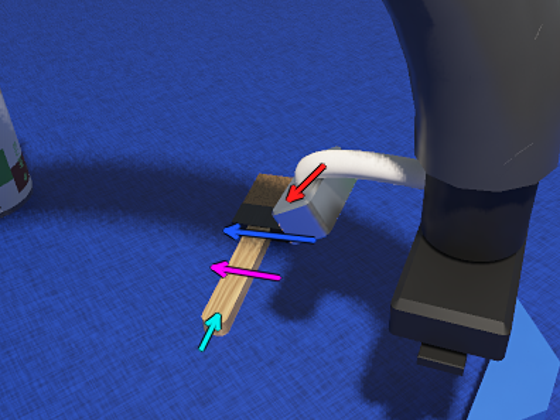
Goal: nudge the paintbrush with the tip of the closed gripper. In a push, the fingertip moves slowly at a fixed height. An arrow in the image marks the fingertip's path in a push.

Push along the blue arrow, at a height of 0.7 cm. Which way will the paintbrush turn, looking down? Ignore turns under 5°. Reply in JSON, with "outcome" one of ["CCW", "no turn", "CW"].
{"outcome": "CW"}
